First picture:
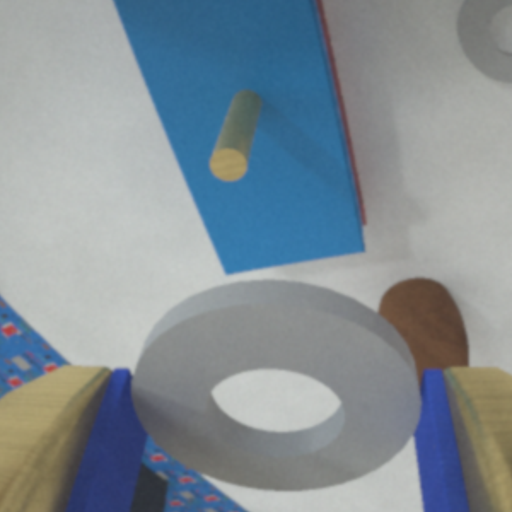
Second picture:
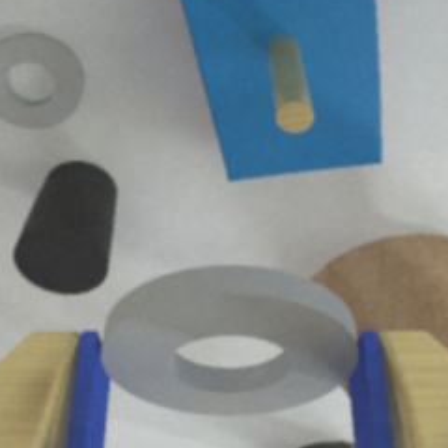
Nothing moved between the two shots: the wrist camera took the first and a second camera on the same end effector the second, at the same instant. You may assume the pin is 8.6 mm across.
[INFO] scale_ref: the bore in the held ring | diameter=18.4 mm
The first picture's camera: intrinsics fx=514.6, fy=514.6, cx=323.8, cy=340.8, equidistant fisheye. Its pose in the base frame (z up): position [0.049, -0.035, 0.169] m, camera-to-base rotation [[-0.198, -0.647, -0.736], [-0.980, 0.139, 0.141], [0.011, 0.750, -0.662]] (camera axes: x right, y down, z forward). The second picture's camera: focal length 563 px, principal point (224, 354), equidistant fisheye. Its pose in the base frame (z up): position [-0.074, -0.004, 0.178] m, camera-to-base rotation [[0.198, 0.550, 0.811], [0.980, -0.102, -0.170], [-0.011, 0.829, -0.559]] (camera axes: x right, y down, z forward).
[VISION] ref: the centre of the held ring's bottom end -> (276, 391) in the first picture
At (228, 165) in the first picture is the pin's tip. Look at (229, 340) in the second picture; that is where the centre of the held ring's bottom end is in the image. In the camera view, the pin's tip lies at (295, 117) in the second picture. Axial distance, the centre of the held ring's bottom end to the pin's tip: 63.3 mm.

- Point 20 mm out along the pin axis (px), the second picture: (303, 168)

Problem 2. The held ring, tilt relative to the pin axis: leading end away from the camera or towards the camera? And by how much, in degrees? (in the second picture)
Towards, 6°
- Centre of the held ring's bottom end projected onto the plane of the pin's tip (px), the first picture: (292, 162)
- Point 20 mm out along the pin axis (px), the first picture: (214, 213)

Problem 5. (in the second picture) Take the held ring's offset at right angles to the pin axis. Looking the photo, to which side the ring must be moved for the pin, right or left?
Right
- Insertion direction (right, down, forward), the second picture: [0.01, -0.83, 0.56]
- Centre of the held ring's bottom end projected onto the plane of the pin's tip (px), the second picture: (230, 116)
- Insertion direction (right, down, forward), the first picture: [-0.01, -0.75, 0.66]

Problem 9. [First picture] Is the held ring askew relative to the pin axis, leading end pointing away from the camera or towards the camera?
Away

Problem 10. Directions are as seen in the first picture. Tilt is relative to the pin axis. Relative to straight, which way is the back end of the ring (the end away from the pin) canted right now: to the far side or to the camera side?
Camera side
